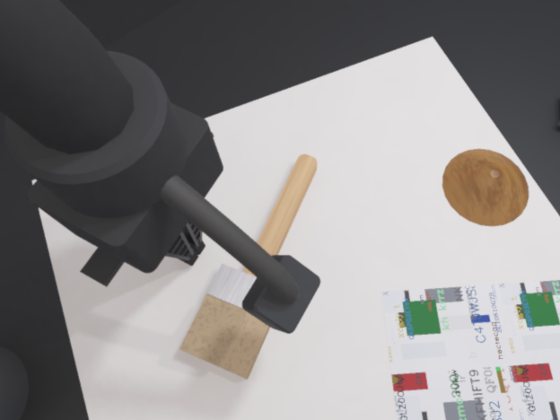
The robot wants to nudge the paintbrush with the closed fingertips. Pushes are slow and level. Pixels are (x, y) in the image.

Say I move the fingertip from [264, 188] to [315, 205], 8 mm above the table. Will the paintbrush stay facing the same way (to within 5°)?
No.
